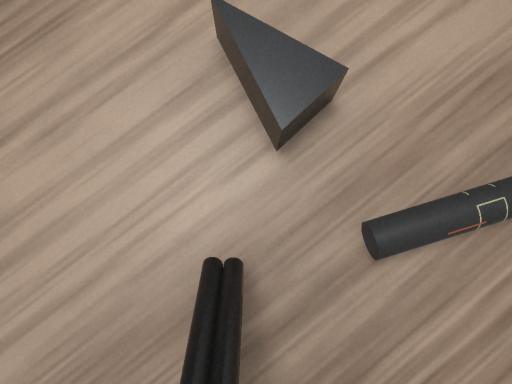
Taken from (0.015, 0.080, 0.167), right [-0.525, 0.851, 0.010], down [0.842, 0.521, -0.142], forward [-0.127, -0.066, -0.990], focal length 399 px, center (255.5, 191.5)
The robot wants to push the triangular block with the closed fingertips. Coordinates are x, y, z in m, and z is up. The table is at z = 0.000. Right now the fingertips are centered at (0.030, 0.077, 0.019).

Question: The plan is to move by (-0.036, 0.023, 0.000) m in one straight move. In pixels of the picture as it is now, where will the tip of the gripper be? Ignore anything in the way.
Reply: (326, 229)

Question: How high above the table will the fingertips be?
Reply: 0.019 m

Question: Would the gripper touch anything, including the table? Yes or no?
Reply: No

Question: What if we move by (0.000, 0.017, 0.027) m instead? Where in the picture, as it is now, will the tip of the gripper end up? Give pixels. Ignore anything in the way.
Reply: (266, 318)

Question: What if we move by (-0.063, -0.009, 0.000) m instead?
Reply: (290, 125)

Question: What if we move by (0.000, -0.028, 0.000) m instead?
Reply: (159, 239)

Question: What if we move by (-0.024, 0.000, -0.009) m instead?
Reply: (258, 224)
